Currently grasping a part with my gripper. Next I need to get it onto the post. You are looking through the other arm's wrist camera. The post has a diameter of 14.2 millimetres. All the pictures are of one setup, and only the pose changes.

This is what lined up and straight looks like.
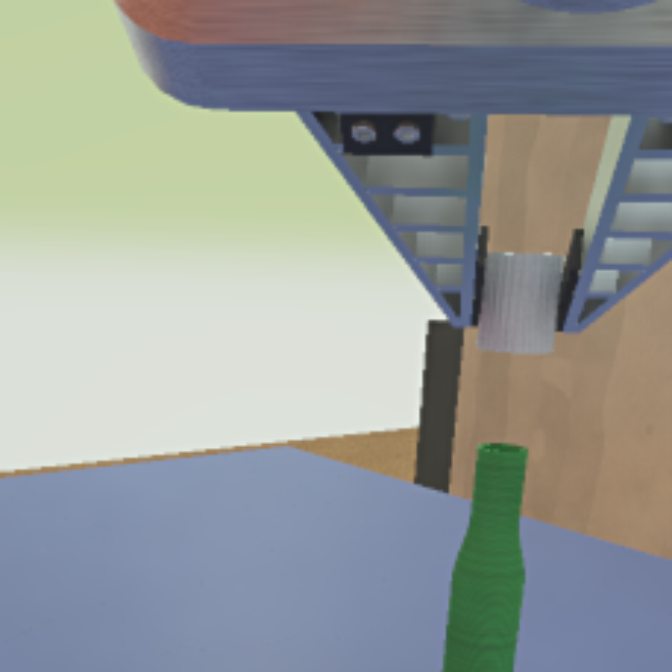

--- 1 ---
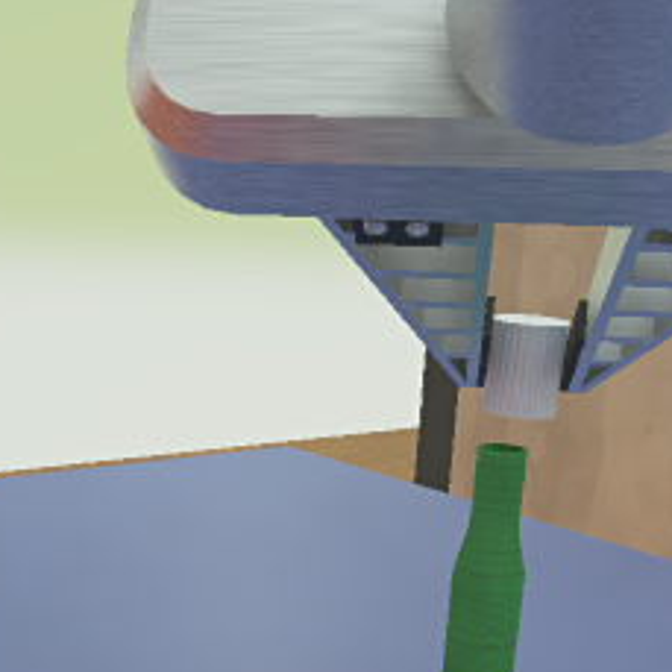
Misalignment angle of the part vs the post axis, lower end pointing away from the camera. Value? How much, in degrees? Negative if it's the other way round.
3

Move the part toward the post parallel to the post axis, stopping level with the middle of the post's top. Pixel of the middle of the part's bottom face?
[513, 447]

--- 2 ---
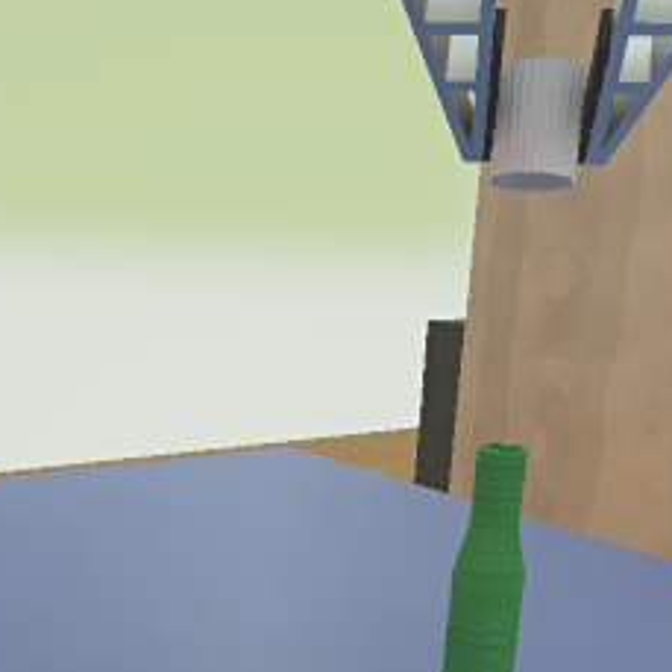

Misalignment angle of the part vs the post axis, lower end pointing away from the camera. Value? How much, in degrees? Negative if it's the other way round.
-10

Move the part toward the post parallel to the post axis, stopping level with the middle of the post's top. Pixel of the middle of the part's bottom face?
[500, 457]

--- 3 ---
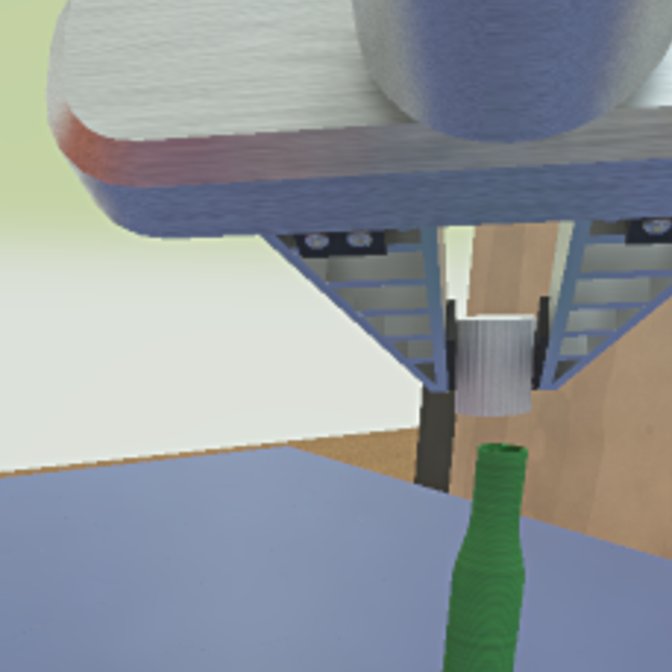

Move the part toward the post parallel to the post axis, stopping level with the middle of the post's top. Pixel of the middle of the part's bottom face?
[488, 449]

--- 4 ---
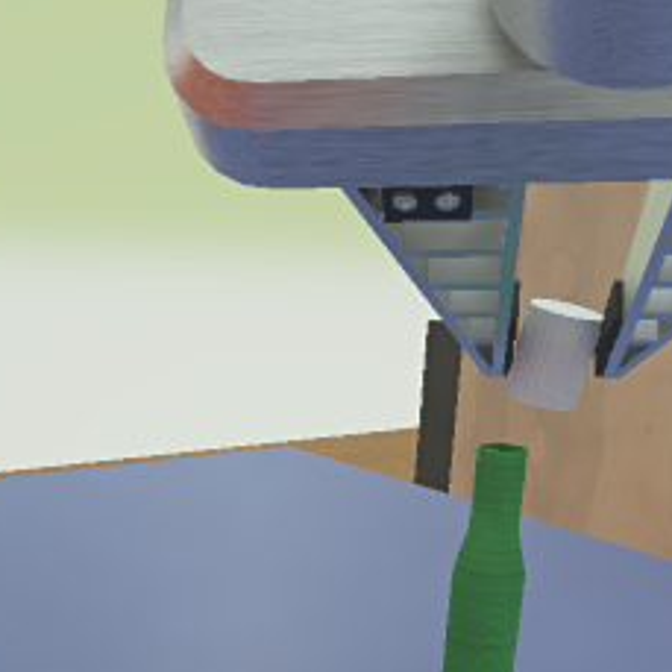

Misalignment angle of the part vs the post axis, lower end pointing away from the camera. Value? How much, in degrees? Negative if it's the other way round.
6

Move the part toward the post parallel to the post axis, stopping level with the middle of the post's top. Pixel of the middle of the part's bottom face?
[533, 447]

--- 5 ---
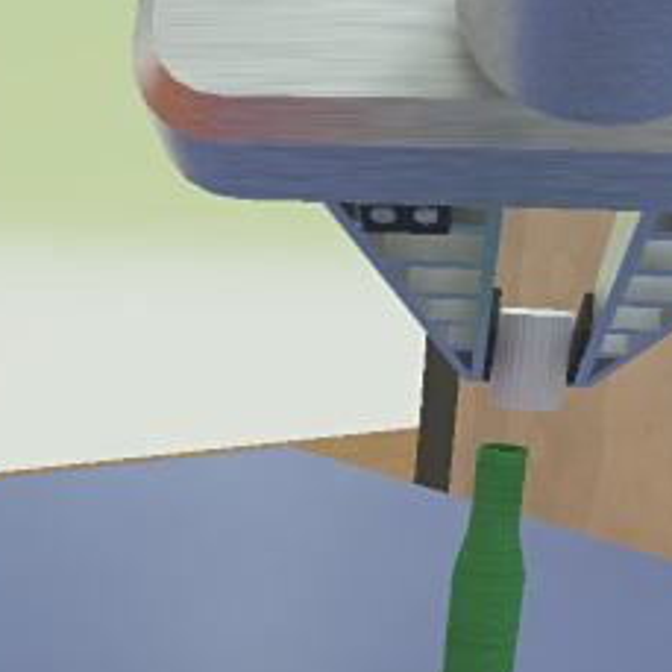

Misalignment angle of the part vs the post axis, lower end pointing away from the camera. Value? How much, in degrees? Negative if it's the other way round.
1

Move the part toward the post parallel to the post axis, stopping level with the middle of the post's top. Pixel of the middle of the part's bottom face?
[519, 448]
